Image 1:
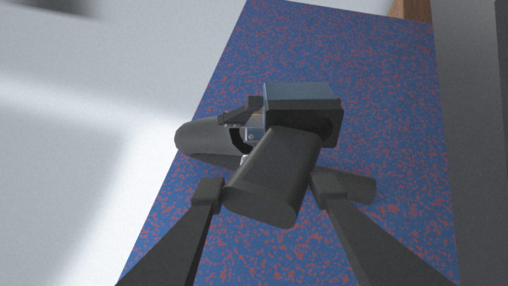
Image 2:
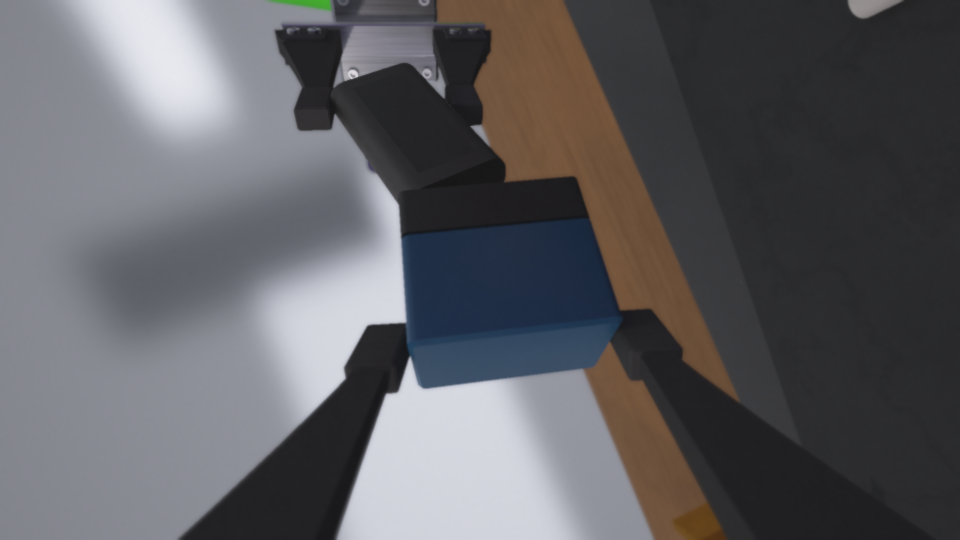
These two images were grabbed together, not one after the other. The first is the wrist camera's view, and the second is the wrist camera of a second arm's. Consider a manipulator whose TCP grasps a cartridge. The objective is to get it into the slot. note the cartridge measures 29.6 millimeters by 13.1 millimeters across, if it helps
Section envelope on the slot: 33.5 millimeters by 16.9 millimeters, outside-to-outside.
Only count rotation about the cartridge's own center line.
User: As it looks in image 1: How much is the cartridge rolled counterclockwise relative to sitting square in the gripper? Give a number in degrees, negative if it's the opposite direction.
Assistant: -5
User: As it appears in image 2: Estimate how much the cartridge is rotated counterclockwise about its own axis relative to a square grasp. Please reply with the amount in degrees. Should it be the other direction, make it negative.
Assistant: +5
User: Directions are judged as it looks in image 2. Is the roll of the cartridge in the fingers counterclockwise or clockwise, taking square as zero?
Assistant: Counterclockwise
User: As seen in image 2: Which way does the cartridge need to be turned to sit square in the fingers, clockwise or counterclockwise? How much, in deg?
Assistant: Clockwise, 5°
